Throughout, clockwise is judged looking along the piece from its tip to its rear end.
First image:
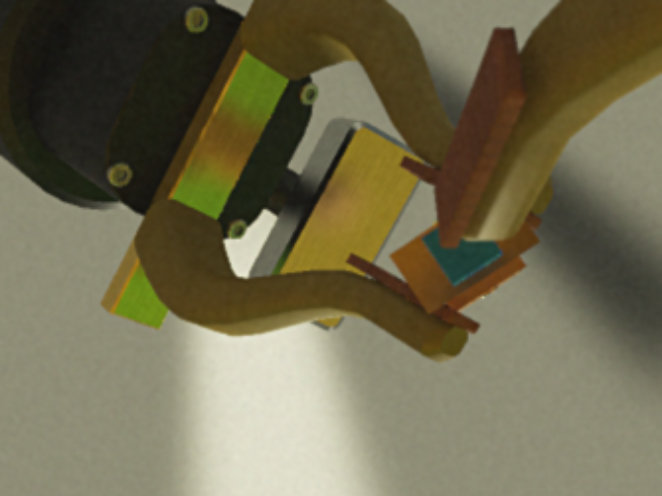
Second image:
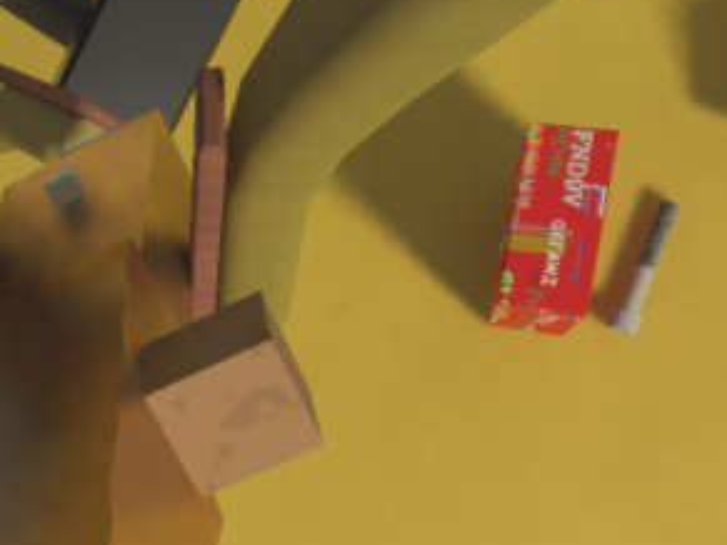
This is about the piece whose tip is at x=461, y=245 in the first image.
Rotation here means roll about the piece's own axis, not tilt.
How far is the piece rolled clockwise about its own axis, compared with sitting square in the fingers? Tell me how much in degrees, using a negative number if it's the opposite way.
+27

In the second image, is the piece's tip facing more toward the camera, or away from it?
away
